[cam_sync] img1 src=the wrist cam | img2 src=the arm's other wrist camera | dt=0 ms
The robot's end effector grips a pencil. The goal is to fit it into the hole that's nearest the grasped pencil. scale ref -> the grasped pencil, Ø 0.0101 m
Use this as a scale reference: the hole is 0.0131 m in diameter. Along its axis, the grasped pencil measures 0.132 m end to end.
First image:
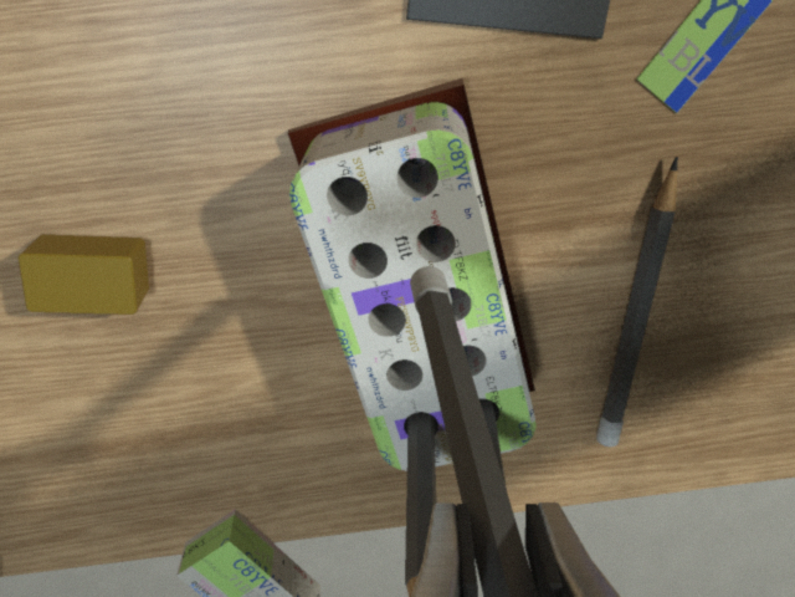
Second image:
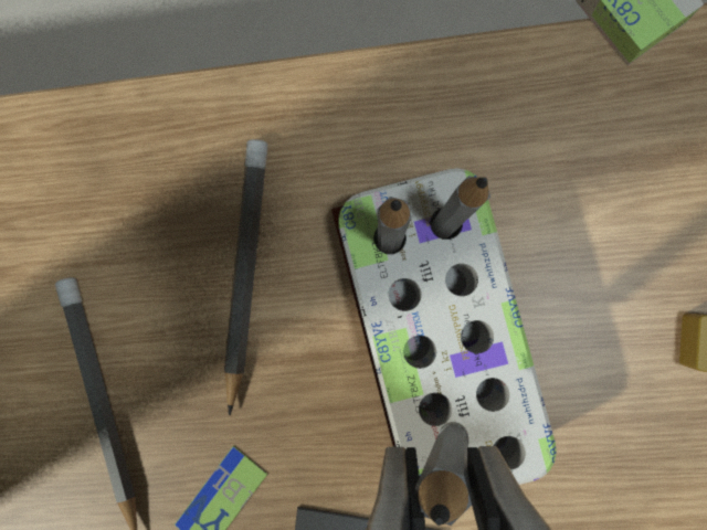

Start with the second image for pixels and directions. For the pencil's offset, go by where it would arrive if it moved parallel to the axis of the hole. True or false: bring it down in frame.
False
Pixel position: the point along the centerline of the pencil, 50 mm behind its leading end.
(450, 454)
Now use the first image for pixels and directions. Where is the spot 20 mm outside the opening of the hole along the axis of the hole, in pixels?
(437, 269)
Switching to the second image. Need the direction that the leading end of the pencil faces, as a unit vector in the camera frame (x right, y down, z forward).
[0.16, 0.16, 0.97]
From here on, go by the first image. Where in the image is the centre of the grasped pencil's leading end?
(427, 279)
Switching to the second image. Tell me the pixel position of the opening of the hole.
(435, 409)
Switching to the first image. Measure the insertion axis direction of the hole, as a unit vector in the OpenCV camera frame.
[0.02, -0.45, 0.89]
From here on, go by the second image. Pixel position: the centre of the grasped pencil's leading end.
(453, 436)
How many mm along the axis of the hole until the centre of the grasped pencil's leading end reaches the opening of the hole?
34.9 mm
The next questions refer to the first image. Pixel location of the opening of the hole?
(435, 244)
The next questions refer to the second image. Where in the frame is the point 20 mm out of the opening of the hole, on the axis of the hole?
(440, 418)
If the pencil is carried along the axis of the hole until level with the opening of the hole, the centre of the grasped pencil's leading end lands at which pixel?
(443, 418)
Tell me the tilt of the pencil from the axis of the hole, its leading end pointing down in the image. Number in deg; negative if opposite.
6
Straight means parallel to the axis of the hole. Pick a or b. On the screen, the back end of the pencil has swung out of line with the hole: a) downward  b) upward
b
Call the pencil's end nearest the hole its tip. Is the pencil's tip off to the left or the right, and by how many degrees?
The right, 7°
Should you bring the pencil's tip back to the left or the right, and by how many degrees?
The left, 7°
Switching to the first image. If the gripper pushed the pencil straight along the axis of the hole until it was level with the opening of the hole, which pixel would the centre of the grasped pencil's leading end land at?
(426, 233)
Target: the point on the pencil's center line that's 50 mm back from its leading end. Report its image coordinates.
(457, 393)
